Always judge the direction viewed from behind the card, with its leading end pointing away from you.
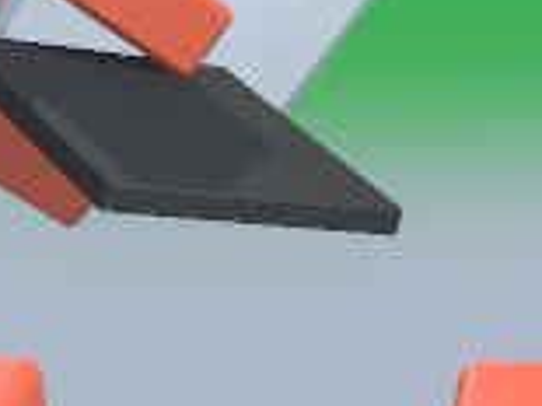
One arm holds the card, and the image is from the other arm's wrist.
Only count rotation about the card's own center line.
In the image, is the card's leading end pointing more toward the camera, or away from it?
toward

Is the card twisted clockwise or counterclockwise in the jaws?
clockwise
